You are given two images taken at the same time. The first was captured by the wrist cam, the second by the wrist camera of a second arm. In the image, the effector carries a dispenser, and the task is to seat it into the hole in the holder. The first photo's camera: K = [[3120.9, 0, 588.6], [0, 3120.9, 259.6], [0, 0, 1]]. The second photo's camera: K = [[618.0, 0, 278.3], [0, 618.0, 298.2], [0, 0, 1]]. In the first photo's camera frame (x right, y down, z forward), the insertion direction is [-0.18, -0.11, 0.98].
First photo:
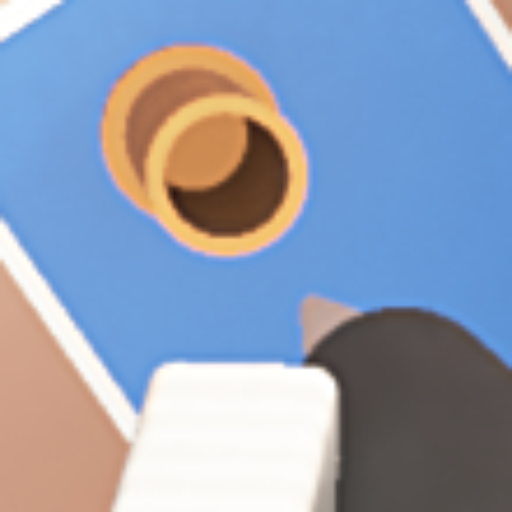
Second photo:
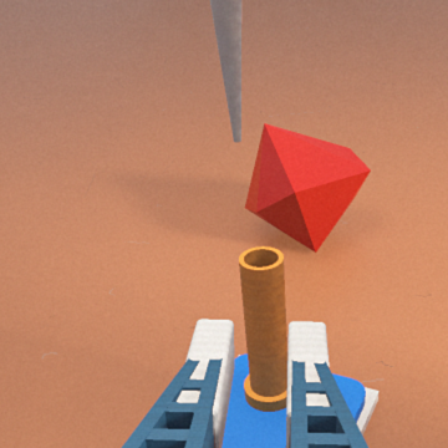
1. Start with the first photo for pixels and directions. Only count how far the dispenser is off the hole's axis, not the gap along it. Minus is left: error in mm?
3.2 mm
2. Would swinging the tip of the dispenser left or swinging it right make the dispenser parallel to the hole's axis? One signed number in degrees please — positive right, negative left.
0.0
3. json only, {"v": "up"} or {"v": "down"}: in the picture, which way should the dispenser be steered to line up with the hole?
{"v": "up"}
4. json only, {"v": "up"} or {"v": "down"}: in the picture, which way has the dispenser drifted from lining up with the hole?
{"v": "down"}
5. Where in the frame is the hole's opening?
x=227, y=175
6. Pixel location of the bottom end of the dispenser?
x=313, y=309
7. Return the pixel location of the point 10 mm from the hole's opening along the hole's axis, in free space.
x=236, y=186
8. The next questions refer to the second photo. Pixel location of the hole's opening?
x=261, y=258
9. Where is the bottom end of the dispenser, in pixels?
x=237, y=141
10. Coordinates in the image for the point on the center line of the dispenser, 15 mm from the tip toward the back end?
x=232, y=75
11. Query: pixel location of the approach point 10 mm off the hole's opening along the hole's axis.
x=259, y=225
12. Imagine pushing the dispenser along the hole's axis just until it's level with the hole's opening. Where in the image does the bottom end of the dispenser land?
x=248, y=270
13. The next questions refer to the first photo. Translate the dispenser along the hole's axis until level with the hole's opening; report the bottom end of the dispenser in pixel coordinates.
x=269, y=253
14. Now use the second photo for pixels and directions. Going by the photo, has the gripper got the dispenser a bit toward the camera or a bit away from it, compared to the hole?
A bit toward the camera, 5.7 mm.
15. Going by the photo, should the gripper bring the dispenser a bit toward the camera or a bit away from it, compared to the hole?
A bit away from the camera, 5.7 mm.
